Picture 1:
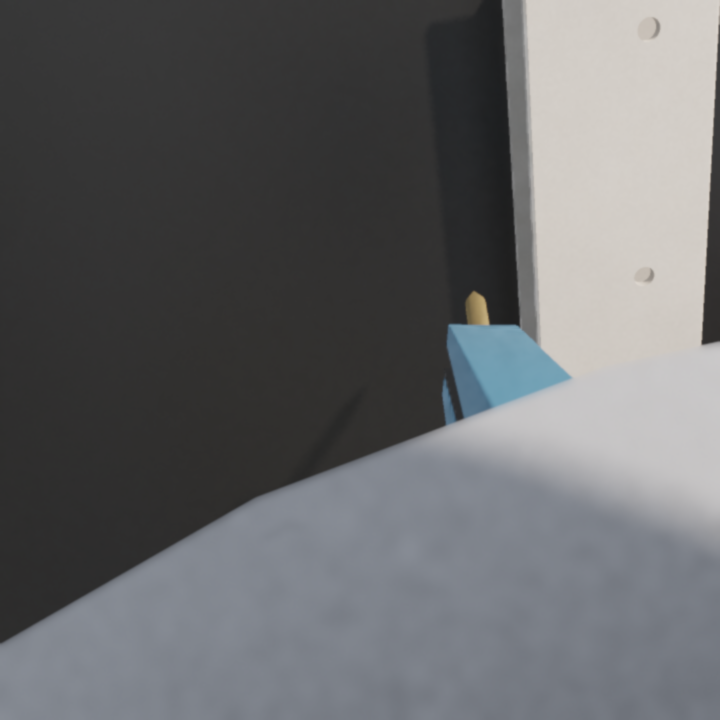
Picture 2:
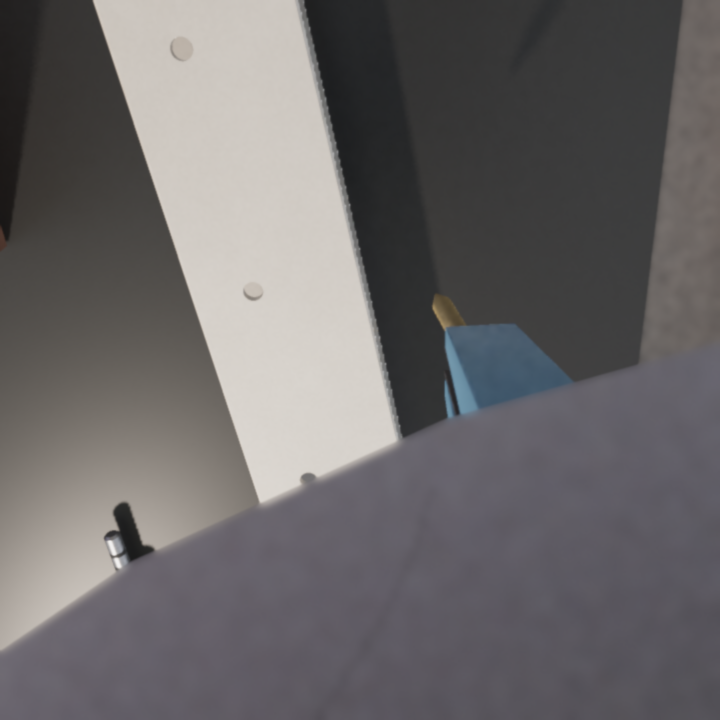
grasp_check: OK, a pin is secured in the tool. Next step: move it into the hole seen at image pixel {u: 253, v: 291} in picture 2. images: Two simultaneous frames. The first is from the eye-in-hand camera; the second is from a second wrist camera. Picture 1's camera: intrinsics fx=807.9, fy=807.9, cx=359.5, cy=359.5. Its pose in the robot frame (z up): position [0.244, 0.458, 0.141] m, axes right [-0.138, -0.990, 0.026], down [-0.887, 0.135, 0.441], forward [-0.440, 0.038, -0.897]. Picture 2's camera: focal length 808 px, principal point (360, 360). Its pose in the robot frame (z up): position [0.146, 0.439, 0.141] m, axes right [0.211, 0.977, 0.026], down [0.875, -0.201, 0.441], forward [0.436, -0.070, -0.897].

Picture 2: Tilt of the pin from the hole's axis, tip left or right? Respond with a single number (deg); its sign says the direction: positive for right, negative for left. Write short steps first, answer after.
Tip at (436, 294)
10 mm back along its center line: (450, 319)
If it were straight, that would be at (443, 320)
The difference has a component of 6.7 px right
At about 6.86 px/mm, that's 6.7 / 6.86 = 1.0 mm
Its rear end leans asin(1.0 / 10) = 6° that way, so its tip points left
So: -6

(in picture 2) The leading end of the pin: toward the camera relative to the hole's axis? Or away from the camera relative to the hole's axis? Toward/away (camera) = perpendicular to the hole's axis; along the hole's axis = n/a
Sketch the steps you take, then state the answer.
Picture 2: tip at (436, 294), hole at (253, 291)
Picture 1: tip at (473, 292), hole at (644, 276)
Let g be the gap along the axis, d the offset away from picture 2's camera, and s the offset to the right in picture 2
s ≈ 29.4 mm
In picture 2 it looks -6.8 mm out along the axis: 0.38 g + 0.89 d - 0.27 s = -6.8
In picture 1 it looks -15.6 mm out along the axis: 0.48 g - 0.55 d - 0.68 s = -15.6
Solving: g = 7.1 mm, d = -1.8 mm
So: Toward
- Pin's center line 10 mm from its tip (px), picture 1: (477, 317)
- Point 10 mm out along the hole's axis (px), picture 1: (666, 299)
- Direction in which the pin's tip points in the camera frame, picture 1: [0.07, -0.44, 0.89]
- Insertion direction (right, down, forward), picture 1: [-0.03, -0.44, 0.90]
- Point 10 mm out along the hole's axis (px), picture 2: (247, 315)
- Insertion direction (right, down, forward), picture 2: [-0.03, -0.44, 0.90]
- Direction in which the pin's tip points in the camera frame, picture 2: [-0.12, -0.43, 0.89]
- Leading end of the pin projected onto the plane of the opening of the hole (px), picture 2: (431, 278)
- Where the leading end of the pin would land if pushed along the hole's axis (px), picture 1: (467, 276)
